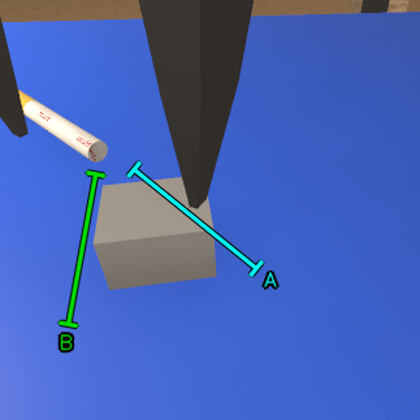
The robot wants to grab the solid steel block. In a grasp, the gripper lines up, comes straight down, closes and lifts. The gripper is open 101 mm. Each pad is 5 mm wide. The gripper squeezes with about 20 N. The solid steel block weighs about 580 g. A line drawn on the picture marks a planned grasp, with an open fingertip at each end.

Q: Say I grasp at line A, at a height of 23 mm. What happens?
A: It slips out as the fingers close.
